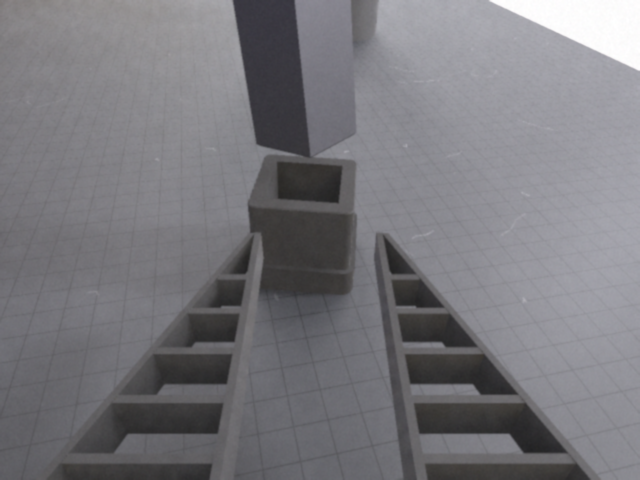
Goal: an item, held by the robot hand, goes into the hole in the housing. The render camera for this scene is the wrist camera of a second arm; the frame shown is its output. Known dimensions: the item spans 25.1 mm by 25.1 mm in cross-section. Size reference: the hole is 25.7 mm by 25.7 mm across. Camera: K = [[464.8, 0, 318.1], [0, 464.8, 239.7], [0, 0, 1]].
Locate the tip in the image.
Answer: (306,140)

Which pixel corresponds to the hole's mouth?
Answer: (305,181)

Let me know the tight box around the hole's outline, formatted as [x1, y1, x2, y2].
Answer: [265, 161, 342, 203]

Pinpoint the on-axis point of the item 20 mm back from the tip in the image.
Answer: (300,82)

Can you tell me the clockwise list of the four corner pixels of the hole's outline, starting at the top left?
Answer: (276,161), (342,165), (338,203), (265,198)

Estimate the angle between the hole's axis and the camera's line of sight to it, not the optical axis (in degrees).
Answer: 58

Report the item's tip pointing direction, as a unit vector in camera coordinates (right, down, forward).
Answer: [0.09, 0.84, 0.53]

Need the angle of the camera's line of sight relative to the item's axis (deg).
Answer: 70

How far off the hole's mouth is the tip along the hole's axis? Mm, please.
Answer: 14.5 mm

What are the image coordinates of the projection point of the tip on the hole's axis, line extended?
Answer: (306,145)

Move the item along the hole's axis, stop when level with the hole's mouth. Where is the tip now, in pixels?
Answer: (306,176)

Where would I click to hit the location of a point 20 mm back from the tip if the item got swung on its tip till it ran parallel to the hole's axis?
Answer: (307,84)

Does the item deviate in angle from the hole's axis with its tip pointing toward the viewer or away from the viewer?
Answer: Toward

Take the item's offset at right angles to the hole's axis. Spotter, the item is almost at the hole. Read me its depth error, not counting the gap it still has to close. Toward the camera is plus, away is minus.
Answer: -3.4 mm

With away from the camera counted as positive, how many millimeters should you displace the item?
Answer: -3.4 mm

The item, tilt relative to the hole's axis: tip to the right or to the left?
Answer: Right

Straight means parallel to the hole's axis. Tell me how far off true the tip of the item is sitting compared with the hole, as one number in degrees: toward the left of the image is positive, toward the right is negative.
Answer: -6°

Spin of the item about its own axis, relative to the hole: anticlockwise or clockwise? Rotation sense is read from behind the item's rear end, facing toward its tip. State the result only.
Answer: Clockwise

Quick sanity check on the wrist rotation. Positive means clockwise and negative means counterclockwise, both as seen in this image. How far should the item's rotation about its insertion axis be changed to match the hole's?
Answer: -34°

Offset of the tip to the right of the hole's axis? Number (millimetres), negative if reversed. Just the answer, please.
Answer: 0.2
